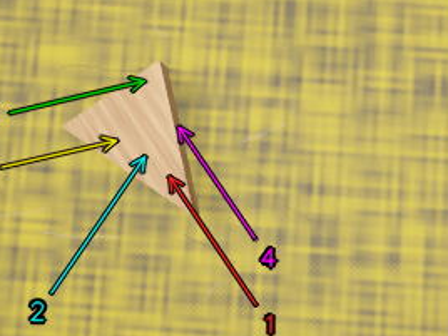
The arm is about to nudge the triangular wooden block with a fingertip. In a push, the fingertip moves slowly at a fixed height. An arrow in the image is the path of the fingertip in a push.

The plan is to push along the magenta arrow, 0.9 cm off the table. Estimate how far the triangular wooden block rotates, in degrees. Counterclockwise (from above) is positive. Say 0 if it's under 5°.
0
